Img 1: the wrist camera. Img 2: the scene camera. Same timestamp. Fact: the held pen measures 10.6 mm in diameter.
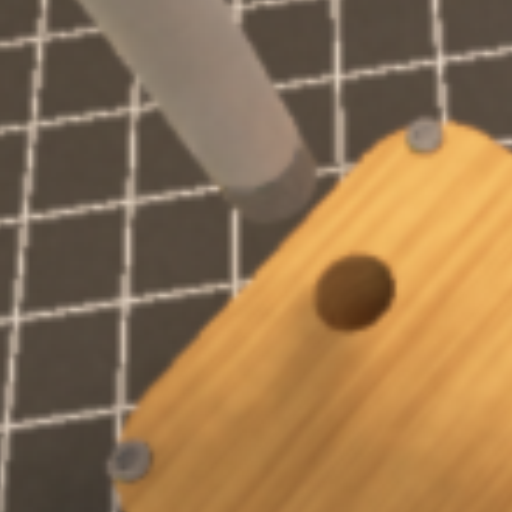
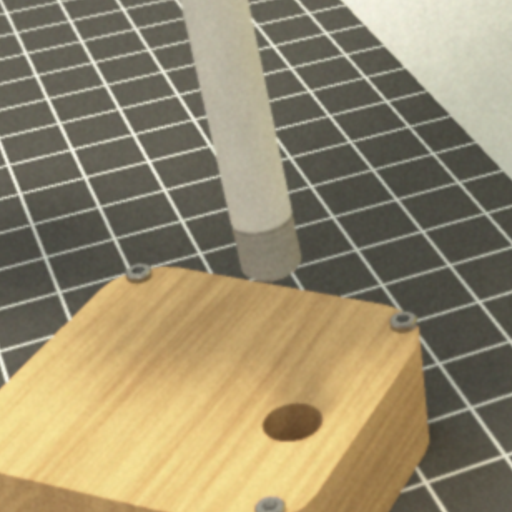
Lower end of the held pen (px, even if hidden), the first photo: (273, 183)
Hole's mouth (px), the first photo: (354, 292)
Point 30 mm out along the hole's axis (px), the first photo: (288, 201)
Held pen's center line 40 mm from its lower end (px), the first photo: (161, 8)
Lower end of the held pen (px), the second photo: (272, 267)
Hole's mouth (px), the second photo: (292, 422)
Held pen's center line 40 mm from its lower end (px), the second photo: (228, 65)
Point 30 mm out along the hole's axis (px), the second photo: (273, 290)
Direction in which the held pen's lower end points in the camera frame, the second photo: [0.12, 0.87, 0.47]
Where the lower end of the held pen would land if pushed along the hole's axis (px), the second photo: (294, 422)
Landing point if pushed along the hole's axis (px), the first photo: (352, 291)
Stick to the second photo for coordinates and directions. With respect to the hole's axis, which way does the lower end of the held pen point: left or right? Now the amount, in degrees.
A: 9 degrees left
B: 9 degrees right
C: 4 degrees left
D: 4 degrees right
D
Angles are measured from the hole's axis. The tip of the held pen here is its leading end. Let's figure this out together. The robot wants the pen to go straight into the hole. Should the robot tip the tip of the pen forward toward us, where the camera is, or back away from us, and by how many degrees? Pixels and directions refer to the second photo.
Back away from us, 2 degrees.
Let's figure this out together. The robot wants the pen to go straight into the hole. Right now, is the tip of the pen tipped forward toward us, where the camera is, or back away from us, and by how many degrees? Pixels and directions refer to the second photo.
Forward toward us, 2 degrees.
